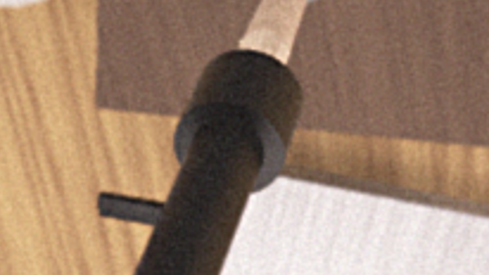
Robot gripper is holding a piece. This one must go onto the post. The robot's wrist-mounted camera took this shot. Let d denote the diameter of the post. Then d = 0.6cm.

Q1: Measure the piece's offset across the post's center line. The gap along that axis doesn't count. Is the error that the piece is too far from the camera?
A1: Yes
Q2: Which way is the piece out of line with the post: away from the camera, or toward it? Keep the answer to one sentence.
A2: It is out of line away from the camera.
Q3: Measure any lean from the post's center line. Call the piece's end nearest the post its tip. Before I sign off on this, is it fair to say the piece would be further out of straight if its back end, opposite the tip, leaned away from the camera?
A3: Yes
